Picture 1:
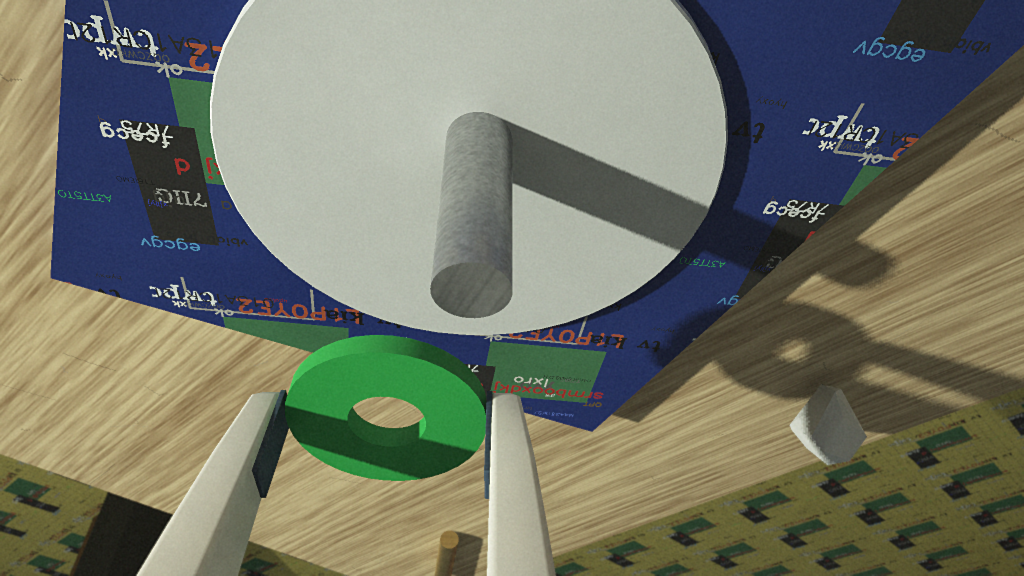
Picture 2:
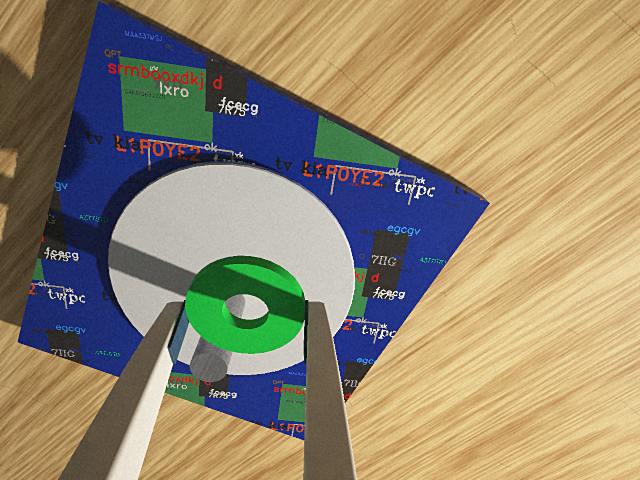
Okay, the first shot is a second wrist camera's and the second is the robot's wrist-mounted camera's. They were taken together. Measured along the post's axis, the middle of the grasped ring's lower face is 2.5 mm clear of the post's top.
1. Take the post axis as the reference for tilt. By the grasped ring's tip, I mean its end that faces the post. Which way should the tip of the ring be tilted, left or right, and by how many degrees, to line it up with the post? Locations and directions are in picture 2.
Right, 2.2 degrees
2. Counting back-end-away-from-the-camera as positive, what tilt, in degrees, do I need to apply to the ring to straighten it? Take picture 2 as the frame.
-6.2 degrees
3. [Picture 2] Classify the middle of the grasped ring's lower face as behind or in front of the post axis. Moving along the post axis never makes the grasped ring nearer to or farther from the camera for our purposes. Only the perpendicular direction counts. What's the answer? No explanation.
in front
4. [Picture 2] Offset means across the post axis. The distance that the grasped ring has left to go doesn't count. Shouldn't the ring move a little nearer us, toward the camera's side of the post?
No
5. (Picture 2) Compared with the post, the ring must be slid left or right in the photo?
Left
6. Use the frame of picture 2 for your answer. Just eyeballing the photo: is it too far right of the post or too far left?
It's too far right.
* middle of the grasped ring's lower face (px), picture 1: [389, 403]
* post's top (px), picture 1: [471, 291]
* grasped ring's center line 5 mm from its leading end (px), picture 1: [386, 422]
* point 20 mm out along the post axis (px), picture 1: [466, 379]
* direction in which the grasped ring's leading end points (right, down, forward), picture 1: [0.00, -0.65, 0.76]
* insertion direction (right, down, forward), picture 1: [0.00, -0.73, 0.68]
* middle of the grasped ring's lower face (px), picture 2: [247, 302]
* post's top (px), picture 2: [208, 367]
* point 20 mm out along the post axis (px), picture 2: [195, 407]
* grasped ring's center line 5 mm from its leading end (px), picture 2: [245, 312]
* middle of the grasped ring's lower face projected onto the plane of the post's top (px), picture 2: [248, 298]
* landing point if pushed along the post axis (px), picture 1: [391, 394]
